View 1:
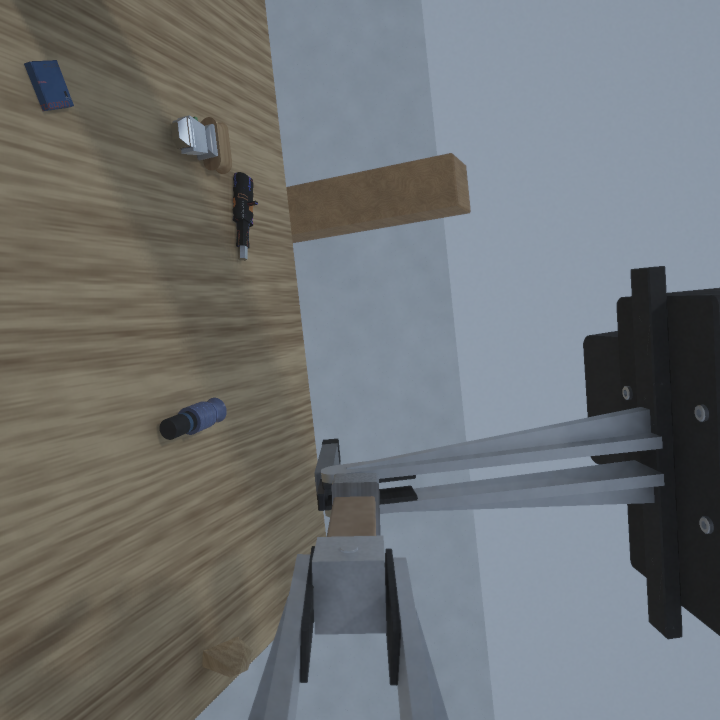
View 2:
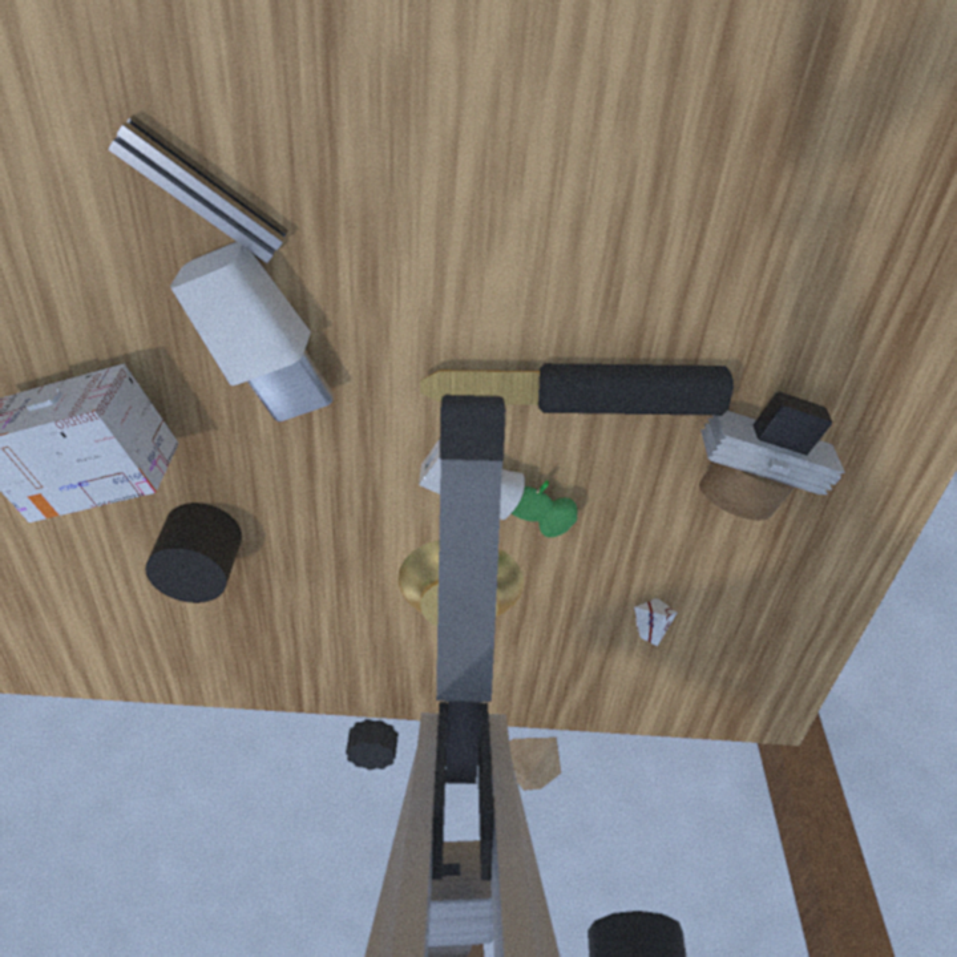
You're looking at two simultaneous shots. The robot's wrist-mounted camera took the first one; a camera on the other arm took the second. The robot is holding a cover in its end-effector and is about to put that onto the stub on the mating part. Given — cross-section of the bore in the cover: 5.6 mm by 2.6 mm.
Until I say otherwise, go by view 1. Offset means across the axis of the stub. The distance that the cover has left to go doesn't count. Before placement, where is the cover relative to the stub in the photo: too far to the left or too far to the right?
It's too far to the right.
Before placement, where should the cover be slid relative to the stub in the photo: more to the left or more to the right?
It should be slid more to the left.
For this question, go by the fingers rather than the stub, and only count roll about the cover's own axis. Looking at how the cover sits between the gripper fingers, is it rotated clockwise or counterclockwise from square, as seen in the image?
Counterclockwise
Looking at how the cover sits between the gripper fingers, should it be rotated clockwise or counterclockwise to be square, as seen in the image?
Clockwise
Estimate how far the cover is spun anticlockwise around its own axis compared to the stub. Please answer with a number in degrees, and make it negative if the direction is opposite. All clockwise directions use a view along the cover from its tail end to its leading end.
-3.5
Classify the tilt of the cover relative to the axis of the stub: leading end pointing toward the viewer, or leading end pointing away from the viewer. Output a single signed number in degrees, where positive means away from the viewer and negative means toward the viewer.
-0.9
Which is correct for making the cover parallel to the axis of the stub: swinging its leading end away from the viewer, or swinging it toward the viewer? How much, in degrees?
0.9° away
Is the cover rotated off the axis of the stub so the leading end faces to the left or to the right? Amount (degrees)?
0.8° right
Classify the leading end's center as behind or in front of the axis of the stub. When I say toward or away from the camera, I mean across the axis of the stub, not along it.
In front
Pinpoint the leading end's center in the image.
[356, 499]
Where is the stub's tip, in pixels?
[321, 503]
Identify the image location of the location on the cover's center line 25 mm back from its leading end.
[354, 532]
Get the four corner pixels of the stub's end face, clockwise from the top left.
[318, 496], [322, 495], [323, 509], [319, 510]
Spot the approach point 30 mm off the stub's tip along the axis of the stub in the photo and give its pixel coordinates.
[313, 540]
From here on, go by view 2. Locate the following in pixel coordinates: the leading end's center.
[443, 870]
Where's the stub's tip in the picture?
[461, 781]
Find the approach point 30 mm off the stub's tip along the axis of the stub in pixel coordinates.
[457, 915]
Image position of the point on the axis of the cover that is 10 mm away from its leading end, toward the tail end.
[443, 916]
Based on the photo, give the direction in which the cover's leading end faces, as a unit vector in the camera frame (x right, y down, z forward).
[0.02, -0.93, -0.36]
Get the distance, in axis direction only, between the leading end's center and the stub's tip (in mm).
8.4
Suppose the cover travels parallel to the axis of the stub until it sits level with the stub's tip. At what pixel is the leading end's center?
[444, 828]
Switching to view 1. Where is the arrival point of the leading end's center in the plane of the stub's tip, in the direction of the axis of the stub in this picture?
[357, 491]
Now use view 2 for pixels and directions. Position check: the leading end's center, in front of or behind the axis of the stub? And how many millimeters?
11.1 mm in front
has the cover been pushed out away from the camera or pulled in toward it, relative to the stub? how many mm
pulled in toward the camera, 11.1 mm
